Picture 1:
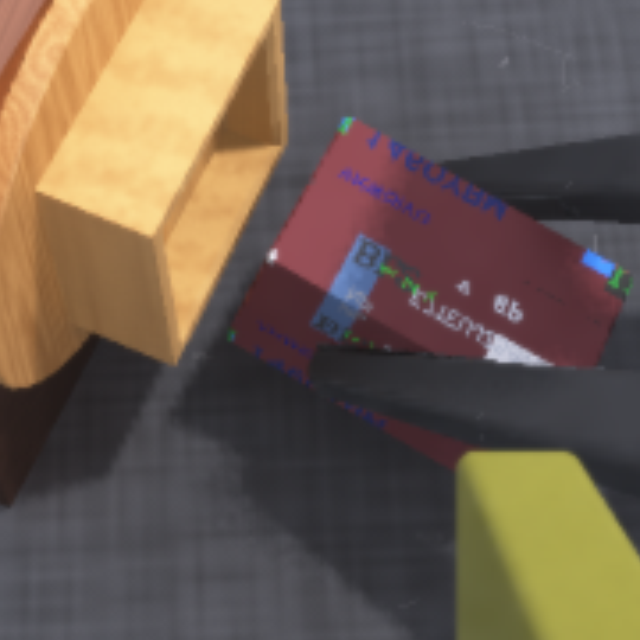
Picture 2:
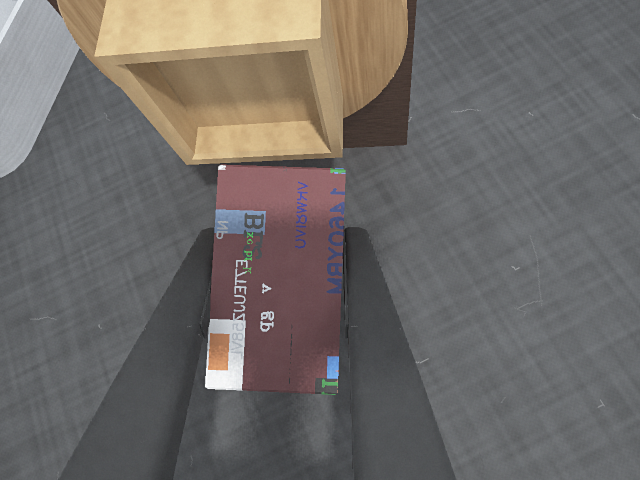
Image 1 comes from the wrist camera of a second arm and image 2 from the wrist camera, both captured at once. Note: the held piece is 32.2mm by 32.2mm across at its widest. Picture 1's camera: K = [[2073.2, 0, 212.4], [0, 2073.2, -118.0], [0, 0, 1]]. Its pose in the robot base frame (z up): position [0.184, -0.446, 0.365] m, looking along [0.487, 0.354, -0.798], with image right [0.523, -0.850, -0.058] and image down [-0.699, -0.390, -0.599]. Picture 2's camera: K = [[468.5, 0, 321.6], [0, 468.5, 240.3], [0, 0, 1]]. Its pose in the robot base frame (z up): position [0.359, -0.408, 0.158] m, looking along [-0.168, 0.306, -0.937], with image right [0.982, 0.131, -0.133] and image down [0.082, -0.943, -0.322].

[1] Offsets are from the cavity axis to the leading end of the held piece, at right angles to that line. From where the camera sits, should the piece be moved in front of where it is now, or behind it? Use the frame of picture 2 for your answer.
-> in front

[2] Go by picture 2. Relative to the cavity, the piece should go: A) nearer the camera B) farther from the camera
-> A

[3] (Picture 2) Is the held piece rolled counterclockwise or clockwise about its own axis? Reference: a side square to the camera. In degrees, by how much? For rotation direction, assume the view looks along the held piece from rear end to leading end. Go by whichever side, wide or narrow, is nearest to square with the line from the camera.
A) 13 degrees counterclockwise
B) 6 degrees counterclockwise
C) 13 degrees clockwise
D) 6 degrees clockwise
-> B

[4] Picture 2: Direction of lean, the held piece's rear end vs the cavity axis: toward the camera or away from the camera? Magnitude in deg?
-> away, 14 degrees

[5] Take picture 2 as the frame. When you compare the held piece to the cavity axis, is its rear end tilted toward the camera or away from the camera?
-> away

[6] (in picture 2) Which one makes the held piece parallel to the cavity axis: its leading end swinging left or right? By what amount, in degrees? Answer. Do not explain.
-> right, 1 degree

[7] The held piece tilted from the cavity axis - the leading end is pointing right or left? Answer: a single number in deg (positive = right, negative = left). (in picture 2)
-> -1

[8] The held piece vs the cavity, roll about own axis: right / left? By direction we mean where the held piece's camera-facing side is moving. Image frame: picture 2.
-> right

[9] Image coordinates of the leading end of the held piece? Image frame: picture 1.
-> (285, 226)

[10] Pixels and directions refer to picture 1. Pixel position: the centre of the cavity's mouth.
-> (226, 185)

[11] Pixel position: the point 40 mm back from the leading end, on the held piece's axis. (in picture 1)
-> (488, 343)

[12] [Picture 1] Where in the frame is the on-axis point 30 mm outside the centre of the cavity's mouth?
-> (396, 251)

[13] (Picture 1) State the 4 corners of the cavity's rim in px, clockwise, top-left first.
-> (270, 29), (278, 148), (183, 335), (166, 227)

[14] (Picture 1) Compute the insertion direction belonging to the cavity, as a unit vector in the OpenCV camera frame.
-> [-0.90, -0.31, 0.30]

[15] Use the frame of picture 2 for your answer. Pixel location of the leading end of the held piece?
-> (288, 179)

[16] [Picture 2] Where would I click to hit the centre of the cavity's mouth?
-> (238, 115)

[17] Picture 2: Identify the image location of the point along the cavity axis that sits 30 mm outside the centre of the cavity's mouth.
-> (228, 229)

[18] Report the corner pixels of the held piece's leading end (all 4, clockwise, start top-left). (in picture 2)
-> (221, 164), (343, 168), (341, 192), (244, 188)

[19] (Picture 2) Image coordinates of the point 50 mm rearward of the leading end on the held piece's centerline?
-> (279, 357)

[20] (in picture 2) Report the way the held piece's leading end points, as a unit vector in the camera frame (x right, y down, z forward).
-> [0.04, -1.00, 0.09]

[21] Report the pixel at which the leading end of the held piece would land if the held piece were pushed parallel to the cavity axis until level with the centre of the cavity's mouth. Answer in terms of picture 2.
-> (289, 160)

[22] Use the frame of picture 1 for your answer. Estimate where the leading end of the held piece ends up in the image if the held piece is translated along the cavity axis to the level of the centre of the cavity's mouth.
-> (252, 214)
